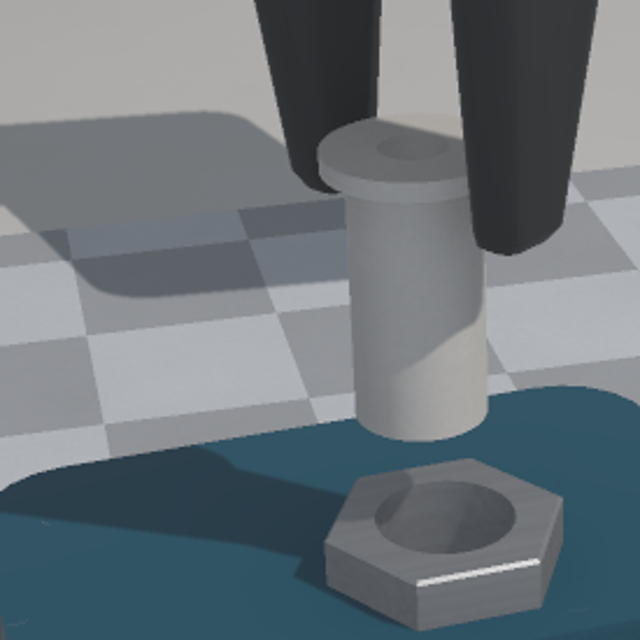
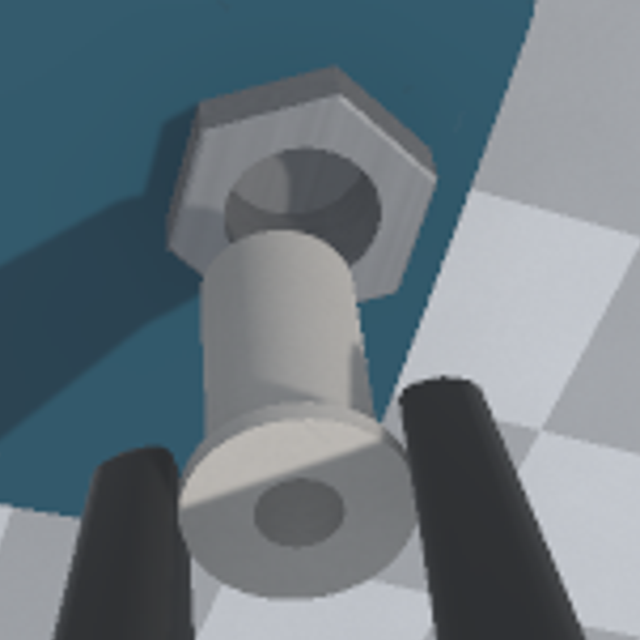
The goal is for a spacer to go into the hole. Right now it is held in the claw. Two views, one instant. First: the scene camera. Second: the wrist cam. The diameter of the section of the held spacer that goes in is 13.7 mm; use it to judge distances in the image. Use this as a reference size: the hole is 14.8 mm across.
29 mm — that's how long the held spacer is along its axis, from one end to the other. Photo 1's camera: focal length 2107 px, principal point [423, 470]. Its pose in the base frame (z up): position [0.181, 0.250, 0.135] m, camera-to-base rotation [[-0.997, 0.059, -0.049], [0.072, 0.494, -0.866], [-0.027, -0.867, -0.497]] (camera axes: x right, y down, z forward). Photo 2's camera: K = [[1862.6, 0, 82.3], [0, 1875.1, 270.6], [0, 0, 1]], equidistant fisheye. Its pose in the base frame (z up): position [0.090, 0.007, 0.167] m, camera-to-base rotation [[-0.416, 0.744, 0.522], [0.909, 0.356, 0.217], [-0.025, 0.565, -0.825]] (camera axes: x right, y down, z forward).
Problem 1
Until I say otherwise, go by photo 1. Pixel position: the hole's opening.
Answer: [445, 516]

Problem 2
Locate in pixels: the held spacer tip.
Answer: [421, 409]

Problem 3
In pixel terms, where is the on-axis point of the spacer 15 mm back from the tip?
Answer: [417, 276]

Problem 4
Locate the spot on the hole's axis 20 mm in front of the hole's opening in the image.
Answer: [441, 345]

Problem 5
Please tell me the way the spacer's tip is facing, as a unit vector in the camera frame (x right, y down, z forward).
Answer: [0.03, 0.87, 0.50]

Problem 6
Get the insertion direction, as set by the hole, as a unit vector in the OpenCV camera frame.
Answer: [0.03, 0.87, 0.50]

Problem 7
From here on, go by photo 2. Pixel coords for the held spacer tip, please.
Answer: [277, 295]

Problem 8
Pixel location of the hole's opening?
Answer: [302, 216]

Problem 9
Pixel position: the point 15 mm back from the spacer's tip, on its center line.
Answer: [288, 401]

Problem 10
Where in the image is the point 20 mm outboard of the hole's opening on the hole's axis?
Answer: [319, 345]

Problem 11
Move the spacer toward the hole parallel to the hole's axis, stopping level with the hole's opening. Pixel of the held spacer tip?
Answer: [269, 223]

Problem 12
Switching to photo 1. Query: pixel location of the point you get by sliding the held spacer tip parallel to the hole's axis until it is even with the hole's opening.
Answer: [424, 505]

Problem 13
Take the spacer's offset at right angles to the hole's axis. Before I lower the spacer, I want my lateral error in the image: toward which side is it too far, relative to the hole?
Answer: The left.

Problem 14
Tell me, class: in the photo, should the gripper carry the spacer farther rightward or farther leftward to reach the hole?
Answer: It should carry it farther rightward.

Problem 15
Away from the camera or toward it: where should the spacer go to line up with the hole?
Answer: Toward it

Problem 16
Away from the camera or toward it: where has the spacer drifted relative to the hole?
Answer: Away from it

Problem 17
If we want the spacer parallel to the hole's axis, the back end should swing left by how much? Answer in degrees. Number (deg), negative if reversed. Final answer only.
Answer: 0
